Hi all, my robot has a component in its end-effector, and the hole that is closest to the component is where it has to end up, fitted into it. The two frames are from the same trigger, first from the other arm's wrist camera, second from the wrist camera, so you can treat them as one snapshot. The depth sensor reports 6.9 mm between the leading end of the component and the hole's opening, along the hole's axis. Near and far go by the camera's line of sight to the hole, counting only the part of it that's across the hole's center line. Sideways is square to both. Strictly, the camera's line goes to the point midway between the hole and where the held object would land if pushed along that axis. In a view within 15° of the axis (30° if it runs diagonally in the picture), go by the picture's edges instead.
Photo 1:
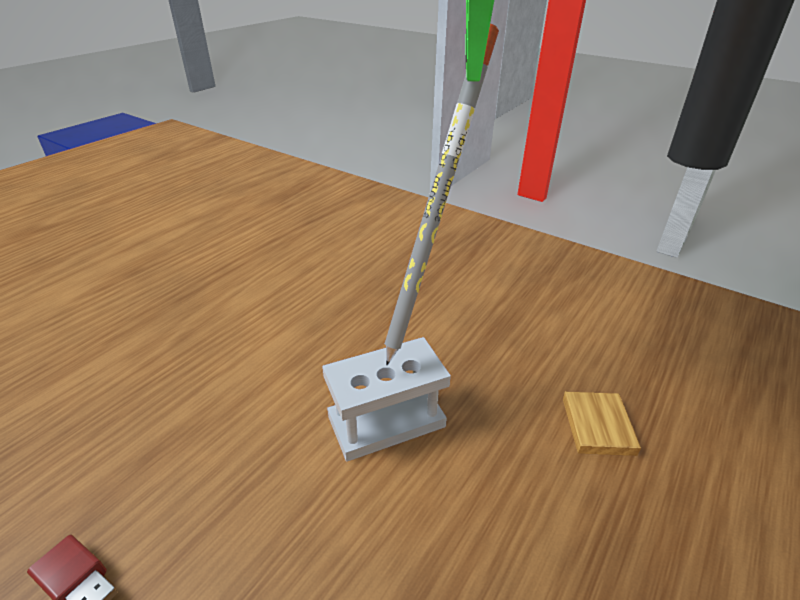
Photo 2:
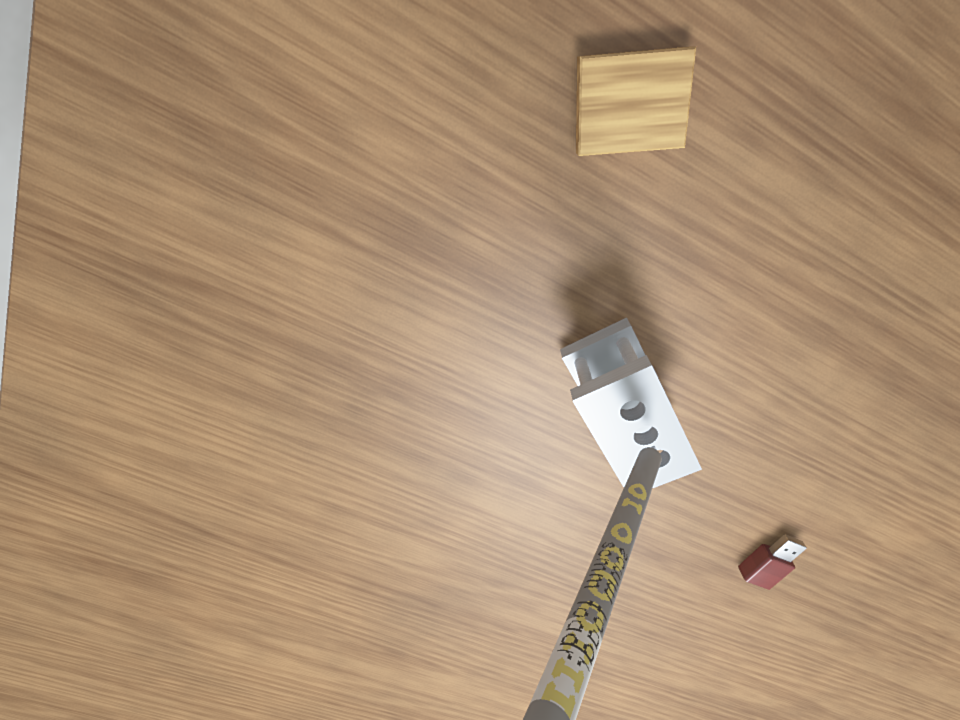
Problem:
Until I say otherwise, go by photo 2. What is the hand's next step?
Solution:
Swing the component's back end 16 degrees to the right and 24 degrees away from the viewer, pivoting on its leading end. Move the component 1.2 mm to the left. Then push it straight in.
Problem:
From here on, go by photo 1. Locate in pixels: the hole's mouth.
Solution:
(386, 374)
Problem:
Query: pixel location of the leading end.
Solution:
(386, 365)
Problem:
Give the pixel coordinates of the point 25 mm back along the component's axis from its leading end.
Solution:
(402, 314)
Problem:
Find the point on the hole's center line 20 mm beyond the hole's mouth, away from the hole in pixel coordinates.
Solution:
(385, 342)
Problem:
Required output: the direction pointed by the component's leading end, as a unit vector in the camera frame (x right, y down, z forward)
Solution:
[-0.28, 0.93, 0.22]
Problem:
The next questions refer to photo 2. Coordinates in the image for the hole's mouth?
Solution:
(645, 435)
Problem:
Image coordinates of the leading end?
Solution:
(654, 446)
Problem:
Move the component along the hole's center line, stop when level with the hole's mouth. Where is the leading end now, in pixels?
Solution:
(649, 434)
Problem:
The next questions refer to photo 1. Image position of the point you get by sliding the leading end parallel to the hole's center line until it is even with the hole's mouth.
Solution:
(387, 375)
